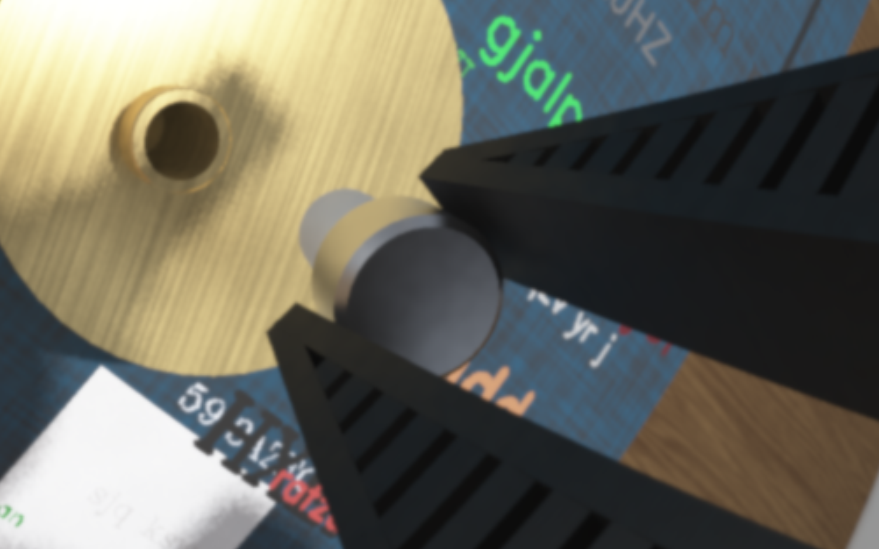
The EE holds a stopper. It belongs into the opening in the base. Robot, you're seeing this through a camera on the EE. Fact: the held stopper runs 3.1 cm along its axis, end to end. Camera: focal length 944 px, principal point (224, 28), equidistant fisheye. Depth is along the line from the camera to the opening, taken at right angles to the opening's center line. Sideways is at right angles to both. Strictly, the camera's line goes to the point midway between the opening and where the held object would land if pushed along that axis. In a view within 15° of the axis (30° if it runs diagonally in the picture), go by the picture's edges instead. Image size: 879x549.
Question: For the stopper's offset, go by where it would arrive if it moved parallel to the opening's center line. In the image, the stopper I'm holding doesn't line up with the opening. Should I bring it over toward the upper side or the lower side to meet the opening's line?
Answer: upper

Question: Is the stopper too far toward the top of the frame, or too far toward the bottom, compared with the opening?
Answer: Too far toward the bottom

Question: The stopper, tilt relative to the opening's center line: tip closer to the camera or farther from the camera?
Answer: farther

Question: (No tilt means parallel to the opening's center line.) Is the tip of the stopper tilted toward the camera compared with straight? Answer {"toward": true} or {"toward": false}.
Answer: {"toward": false}

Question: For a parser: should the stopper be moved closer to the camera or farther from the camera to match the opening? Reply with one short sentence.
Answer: It should be moved closer to the camera.

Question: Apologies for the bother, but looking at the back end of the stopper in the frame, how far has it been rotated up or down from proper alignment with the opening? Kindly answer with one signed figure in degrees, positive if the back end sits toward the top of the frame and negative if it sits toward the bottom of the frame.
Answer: -6°

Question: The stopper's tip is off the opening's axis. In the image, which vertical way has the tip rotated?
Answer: Up

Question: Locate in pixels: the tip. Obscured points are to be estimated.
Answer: (343, 233)

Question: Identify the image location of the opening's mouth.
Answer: (182, 140)

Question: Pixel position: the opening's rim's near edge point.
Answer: (146, 127)

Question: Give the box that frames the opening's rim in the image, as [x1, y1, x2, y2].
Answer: [143, 100, 219, 180]

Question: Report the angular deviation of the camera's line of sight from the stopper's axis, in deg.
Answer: 20

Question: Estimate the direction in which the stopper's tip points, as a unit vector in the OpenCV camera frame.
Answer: [-0.14, -0.02, 0.99]

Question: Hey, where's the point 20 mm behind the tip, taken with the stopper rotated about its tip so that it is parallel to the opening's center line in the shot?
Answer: (431, 267)

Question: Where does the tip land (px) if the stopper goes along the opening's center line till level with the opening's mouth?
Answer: (225, 185)
